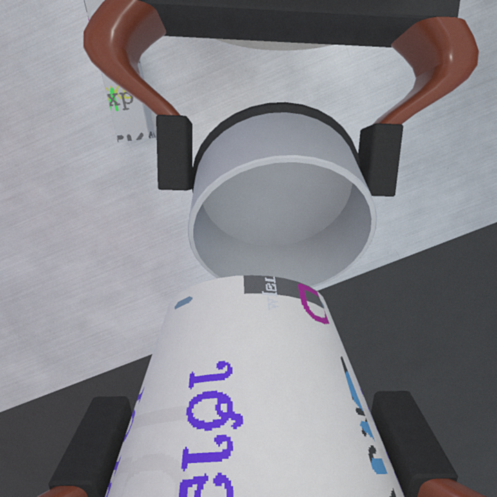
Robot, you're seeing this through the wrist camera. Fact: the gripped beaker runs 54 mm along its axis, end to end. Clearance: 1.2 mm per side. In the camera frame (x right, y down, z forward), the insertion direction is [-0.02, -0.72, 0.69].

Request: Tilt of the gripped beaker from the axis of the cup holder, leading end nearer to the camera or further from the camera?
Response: Nearer

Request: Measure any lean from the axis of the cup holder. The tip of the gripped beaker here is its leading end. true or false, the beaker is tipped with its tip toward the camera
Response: true

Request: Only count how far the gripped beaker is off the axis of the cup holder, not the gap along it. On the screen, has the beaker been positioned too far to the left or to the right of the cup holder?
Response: It has been positioned too far to the left.

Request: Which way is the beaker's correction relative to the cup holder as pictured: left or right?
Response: Right

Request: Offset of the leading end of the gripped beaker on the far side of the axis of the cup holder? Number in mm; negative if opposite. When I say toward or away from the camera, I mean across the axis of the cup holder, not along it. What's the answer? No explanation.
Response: 19.9

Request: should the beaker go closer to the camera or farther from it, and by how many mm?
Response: closer to the camera, 19.9 mm
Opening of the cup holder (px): (281, 239)
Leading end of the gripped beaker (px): (247, 314)
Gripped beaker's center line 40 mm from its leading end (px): (252, 474)
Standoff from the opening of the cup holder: 11.5 mm
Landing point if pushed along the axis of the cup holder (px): (246, 284)
